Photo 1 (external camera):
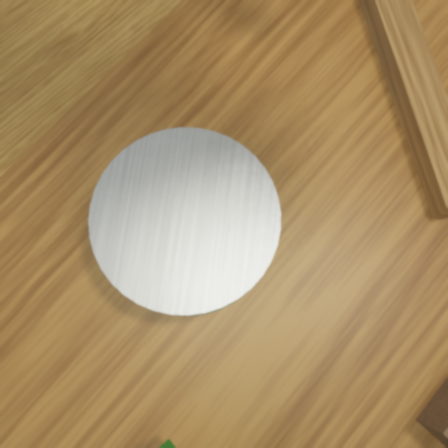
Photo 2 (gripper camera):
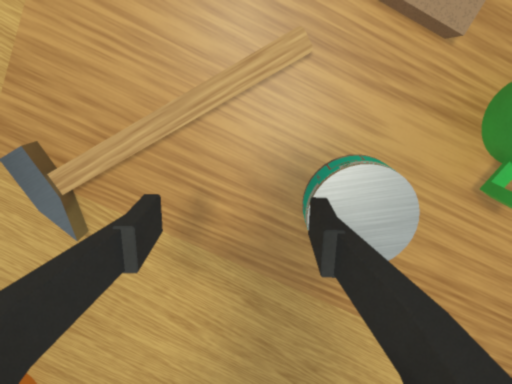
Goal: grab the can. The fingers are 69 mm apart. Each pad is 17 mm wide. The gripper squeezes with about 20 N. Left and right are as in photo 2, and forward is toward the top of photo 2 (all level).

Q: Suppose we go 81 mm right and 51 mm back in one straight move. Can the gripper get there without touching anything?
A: Yes
